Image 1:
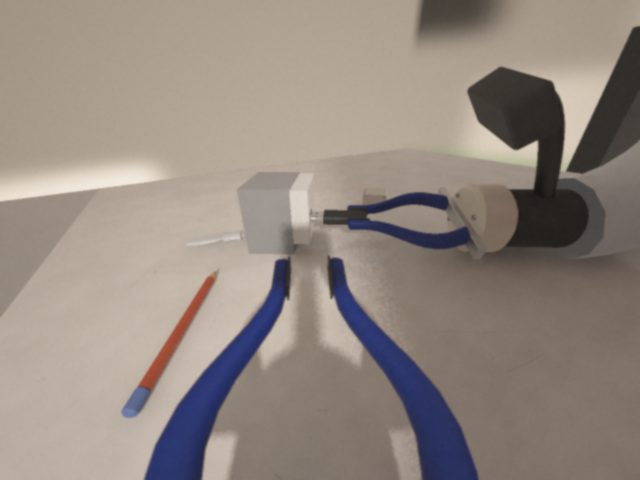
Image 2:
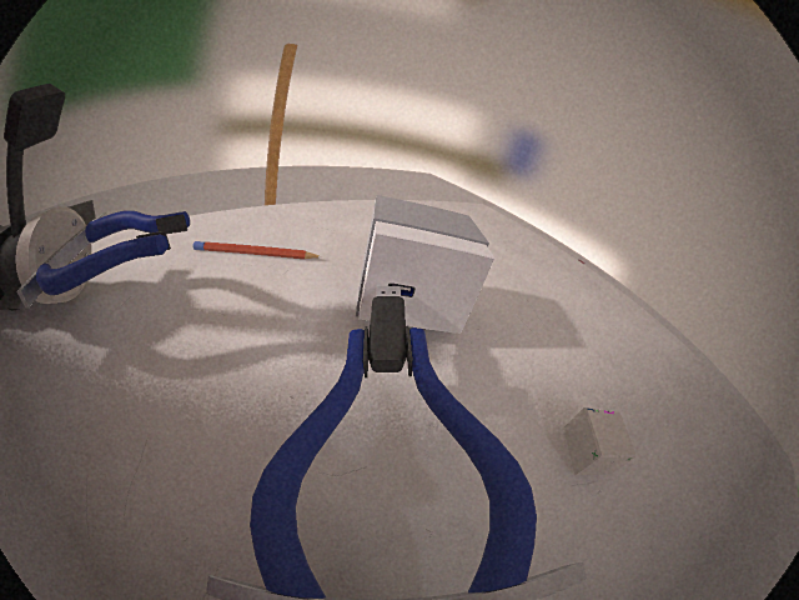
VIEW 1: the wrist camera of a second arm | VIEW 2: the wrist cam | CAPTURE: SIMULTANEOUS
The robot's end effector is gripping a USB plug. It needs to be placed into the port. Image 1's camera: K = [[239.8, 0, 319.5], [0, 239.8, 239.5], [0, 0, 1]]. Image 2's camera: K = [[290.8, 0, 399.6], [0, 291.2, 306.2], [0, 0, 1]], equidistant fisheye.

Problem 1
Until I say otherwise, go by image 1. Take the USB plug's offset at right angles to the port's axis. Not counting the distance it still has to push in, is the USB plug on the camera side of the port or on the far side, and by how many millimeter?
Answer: On the camera side, 5.5 mm.
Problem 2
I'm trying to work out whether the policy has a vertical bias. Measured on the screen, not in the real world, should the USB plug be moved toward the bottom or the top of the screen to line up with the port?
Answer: Top
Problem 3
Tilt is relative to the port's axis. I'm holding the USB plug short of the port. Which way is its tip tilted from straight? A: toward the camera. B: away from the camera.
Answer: B
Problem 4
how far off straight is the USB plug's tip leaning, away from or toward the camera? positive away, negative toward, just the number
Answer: +1.6°
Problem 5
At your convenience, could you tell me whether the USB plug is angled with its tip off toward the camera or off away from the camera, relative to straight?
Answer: Away
